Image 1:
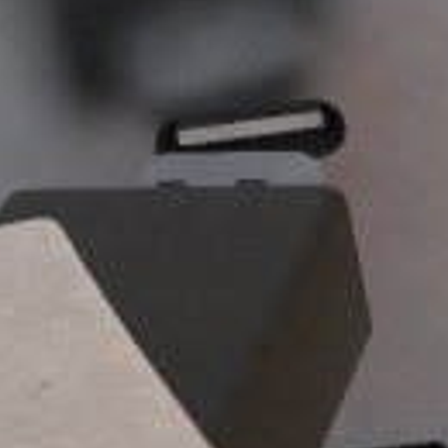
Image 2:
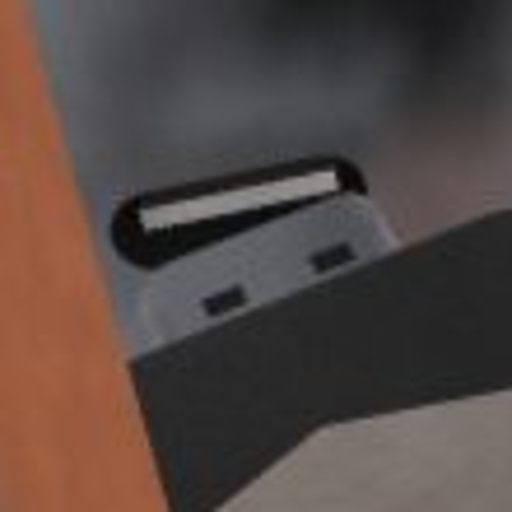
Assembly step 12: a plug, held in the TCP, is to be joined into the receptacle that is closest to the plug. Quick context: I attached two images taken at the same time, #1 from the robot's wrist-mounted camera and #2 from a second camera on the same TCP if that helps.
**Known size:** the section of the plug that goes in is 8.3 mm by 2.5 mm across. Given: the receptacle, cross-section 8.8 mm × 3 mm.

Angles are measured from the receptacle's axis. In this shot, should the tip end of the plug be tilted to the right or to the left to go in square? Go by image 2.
It should be tilted to the right.
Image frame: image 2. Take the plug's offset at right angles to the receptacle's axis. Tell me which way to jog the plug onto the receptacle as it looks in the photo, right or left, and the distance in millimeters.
Left, 0.6 millimeters
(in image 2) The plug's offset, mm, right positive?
0.6 mm
